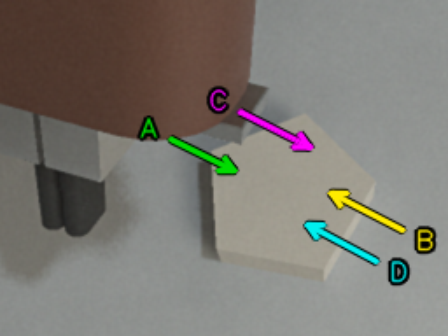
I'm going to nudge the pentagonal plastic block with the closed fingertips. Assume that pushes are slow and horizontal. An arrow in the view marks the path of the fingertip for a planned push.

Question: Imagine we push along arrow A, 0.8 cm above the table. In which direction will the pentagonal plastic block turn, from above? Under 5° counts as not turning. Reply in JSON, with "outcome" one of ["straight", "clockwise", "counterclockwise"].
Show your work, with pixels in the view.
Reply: The push goes from (171, 139) to (234, 170).
In the view, it goes mostly right.
The center of mass is at (287, 198).
The push's line passes through the center of mass.
Pushing right, through the center of mass, slides it with almost no turn.
Answer: {"outcome": "straight"}
